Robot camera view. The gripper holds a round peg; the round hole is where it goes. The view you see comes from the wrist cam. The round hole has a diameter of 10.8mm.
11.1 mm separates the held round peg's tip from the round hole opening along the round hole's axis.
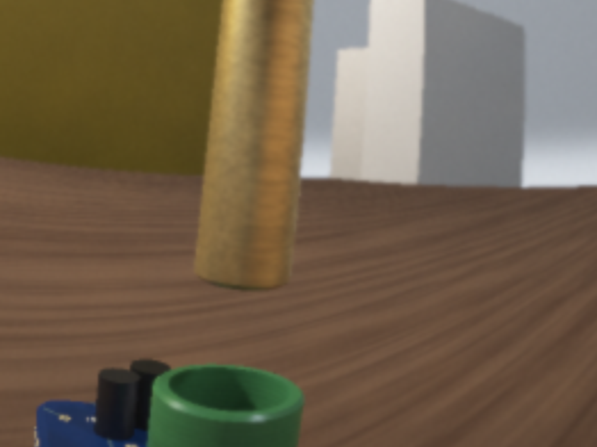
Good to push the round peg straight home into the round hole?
Yes. It's lined up and straight, so guide it straight in.
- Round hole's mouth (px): [229, 387]
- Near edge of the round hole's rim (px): [226, 411]
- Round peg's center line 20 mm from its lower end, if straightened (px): [263, 66]
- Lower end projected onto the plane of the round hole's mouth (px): [229, 388]
